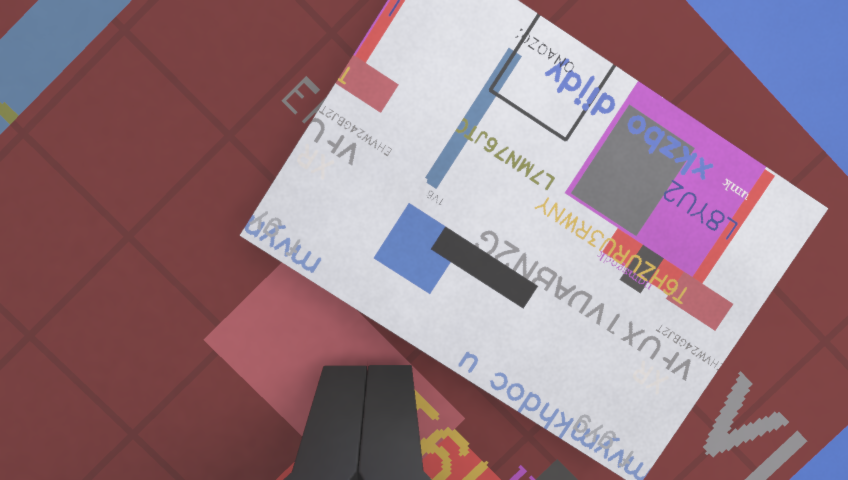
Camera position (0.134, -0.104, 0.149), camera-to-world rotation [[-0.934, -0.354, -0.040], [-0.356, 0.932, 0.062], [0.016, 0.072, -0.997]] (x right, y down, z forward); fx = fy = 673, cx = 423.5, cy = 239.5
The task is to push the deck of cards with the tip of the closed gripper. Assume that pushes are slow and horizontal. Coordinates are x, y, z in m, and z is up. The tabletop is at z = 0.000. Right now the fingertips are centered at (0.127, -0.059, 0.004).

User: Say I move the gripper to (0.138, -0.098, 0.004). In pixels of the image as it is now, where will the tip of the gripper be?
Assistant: (384, 210)

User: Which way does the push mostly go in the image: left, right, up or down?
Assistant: up

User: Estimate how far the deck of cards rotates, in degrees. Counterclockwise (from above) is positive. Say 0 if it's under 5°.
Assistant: -29
